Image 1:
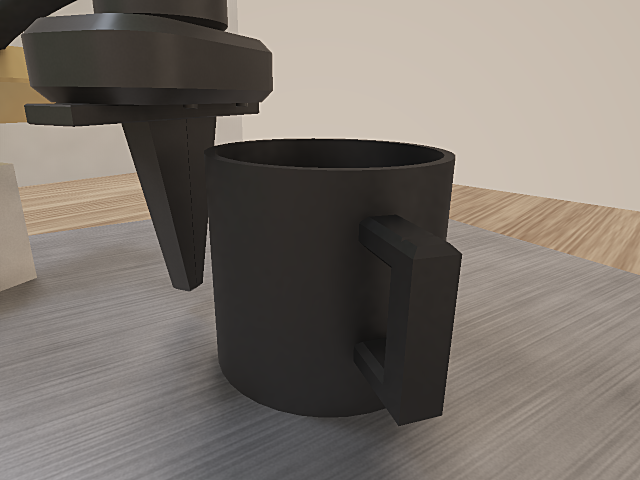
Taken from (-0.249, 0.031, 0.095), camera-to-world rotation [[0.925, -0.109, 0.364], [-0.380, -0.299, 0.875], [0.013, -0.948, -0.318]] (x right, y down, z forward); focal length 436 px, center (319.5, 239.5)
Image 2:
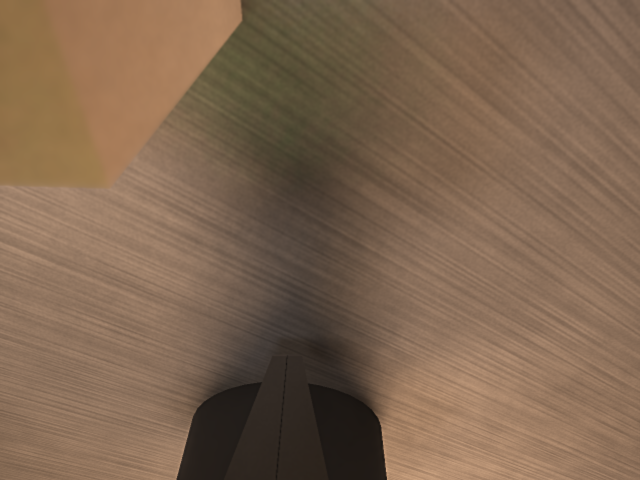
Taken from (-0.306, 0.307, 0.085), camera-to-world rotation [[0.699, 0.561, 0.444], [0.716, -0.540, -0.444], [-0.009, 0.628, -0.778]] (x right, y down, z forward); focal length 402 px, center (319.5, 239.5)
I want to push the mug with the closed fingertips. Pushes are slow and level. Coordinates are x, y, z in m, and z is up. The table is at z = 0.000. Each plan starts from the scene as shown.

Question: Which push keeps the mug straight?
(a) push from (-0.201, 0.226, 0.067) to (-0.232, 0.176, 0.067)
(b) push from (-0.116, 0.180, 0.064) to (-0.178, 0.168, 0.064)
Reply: (b)
